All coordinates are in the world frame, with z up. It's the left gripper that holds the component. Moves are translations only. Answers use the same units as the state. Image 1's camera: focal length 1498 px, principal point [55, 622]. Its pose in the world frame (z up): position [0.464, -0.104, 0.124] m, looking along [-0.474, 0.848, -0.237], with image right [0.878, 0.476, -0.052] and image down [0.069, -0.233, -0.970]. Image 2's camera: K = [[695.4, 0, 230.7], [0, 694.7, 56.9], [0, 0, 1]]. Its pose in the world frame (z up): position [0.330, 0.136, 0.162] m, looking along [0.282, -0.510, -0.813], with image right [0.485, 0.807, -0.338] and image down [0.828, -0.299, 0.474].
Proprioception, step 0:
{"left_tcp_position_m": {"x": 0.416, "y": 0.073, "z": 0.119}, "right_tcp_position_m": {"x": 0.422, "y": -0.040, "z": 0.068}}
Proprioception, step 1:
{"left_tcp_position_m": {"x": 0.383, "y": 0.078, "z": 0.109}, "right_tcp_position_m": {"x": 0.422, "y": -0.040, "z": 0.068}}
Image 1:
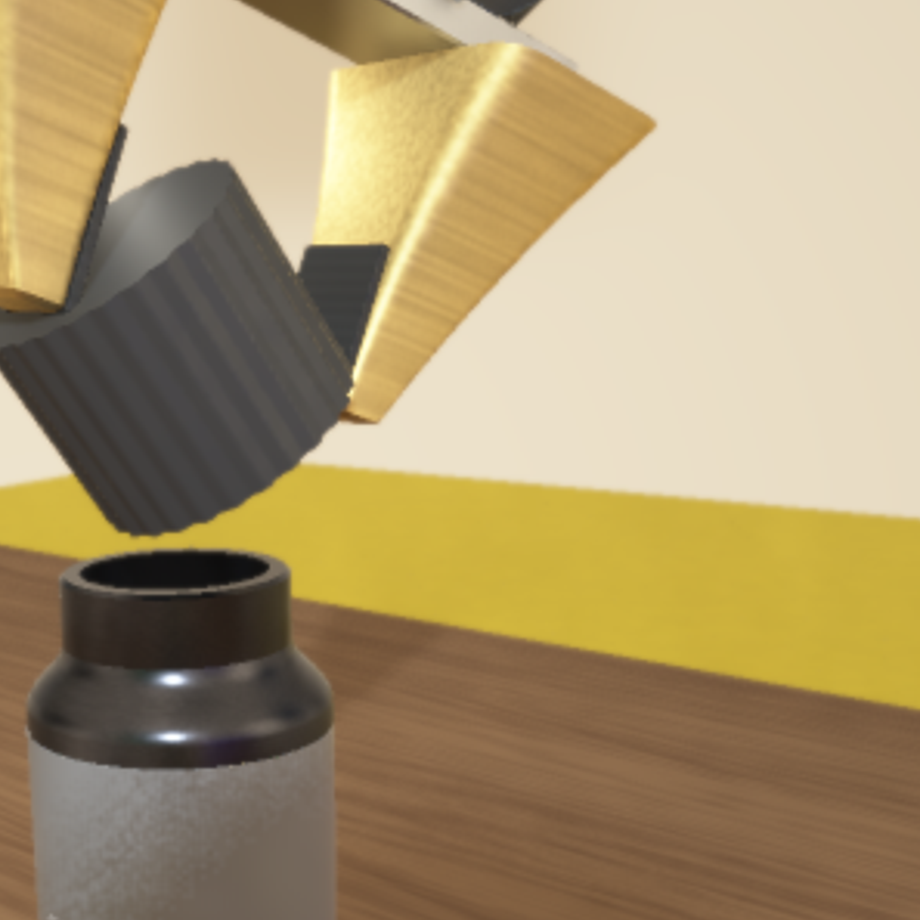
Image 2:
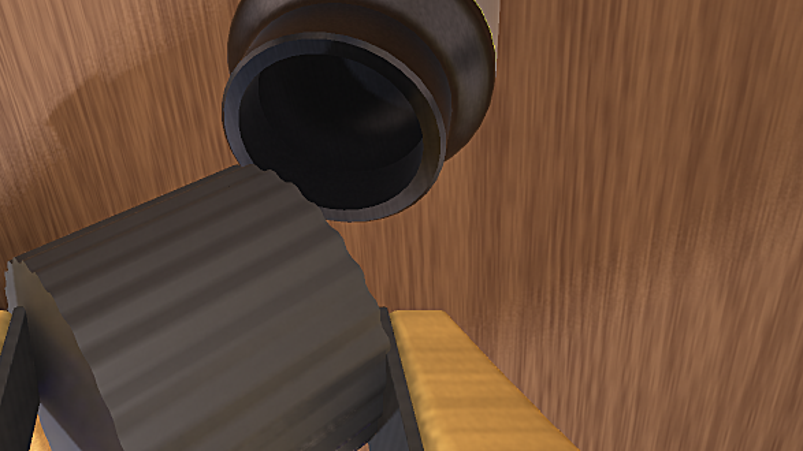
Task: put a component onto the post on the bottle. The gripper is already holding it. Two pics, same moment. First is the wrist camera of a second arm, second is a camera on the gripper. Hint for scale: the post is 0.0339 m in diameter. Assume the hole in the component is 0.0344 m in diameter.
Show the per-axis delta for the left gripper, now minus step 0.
{"x": -0.033, "y": 0.005, "z": -0.010}
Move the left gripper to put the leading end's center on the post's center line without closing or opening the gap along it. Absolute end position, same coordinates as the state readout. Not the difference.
{"x": 0.371, "y": 0.085, "z": 0.109}
